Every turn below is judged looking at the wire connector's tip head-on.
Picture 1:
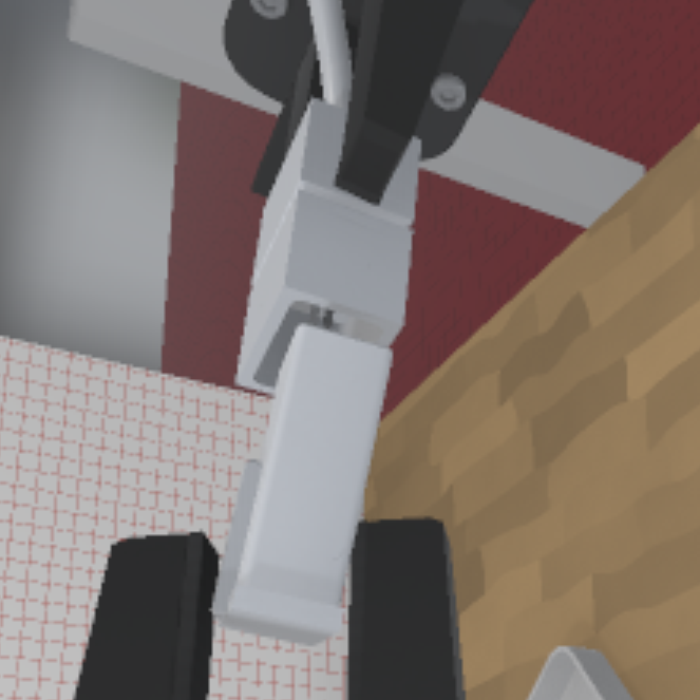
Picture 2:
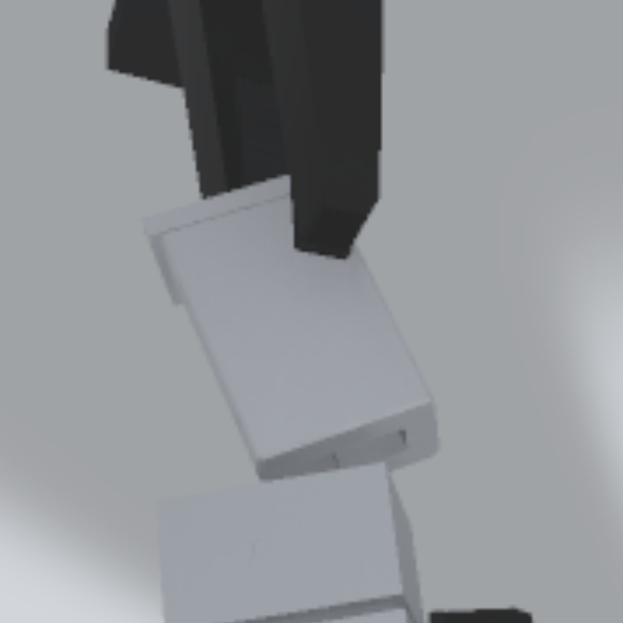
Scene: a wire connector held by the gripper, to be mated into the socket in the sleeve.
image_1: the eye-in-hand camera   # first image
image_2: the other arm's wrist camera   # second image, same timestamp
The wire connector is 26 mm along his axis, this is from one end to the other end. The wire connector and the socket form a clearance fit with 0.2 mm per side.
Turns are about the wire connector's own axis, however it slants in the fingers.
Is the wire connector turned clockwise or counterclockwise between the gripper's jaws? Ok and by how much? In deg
Counterclockwise, 22.3 degrees

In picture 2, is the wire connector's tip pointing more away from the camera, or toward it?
Toward
